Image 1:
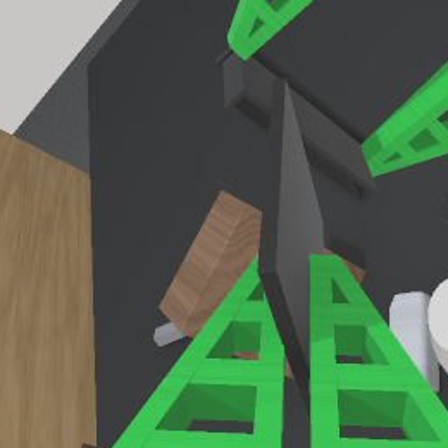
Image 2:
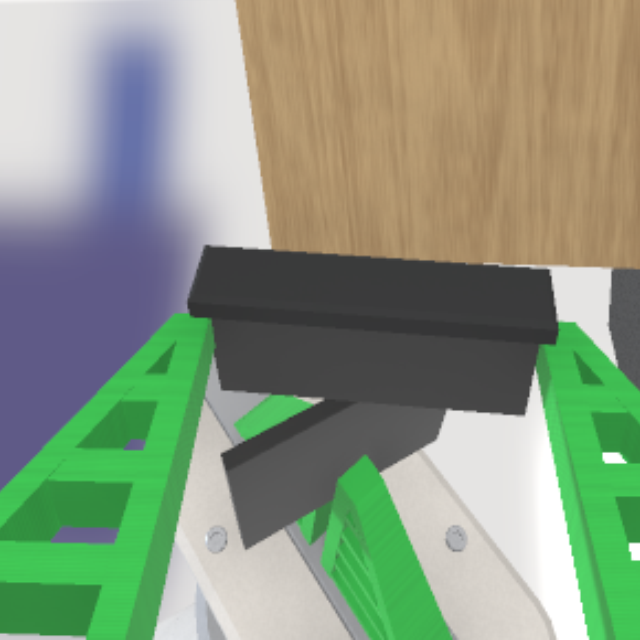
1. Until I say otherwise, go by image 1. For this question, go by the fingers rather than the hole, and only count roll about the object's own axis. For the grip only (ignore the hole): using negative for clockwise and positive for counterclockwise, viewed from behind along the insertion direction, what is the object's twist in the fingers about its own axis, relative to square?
12.1°

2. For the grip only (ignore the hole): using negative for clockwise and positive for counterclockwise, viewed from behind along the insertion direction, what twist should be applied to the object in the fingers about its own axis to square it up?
-12.1°

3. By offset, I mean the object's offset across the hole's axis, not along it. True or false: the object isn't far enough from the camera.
True

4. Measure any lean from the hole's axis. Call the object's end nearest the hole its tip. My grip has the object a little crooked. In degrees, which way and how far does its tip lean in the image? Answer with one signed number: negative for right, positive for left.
-9.4°

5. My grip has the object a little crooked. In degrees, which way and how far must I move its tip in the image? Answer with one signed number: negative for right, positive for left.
9.4°

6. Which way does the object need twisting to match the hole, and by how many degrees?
Counterclockwise, 32.5°

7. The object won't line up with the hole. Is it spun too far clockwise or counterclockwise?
It's spun 32.5° too far clockwise.

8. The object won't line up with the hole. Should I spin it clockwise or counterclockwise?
Spin it 32.5° counterclockwise.

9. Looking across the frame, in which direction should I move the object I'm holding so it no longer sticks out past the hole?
To the right.

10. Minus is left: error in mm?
-2 mm
